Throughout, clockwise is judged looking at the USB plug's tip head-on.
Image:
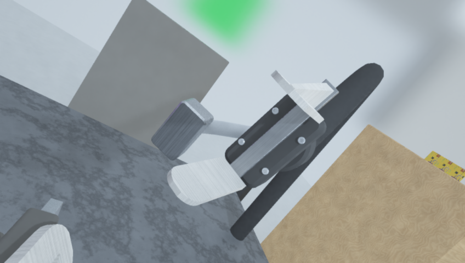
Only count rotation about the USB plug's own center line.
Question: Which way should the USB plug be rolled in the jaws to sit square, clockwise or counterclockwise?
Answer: Clockwise

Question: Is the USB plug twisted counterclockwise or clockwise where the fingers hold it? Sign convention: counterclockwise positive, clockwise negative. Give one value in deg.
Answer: 29
